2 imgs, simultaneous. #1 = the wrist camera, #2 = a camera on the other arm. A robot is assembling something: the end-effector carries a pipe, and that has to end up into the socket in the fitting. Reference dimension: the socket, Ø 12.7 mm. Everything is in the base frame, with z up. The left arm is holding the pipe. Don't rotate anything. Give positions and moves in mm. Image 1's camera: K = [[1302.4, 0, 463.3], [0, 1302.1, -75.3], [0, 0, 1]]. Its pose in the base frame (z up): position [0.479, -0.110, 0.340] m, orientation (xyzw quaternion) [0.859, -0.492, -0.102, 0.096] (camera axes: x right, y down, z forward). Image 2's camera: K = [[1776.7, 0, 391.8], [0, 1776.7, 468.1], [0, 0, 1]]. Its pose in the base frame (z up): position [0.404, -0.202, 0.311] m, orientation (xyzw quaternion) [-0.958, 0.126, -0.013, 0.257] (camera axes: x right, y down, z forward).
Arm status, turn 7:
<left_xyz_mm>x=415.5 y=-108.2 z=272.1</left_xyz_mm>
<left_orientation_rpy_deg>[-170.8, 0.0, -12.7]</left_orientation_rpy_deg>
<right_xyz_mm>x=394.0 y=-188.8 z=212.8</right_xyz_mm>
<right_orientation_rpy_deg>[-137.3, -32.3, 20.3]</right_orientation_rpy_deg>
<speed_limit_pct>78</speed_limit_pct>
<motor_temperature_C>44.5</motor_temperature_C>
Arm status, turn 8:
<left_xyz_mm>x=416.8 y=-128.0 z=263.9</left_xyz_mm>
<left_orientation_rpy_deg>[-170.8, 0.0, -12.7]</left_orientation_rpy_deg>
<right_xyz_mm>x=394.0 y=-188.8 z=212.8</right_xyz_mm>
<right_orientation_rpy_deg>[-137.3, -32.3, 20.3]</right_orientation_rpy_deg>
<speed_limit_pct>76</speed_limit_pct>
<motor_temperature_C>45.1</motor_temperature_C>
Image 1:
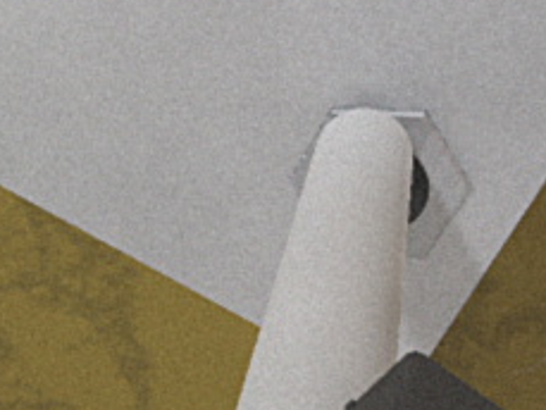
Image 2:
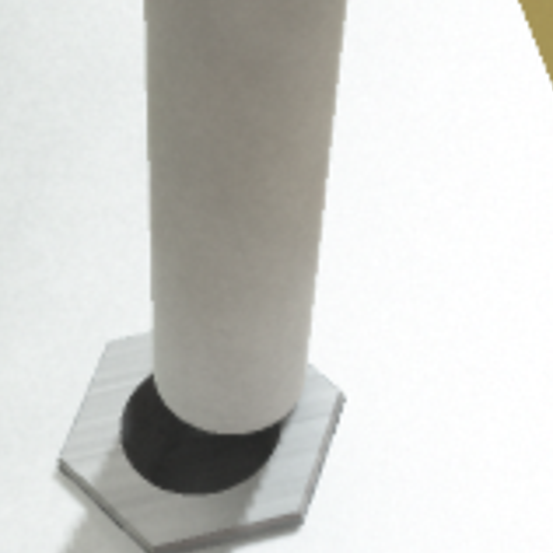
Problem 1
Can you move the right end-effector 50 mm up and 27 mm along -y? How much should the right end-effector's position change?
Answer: x=0.0 y=-27.0 z=50.0
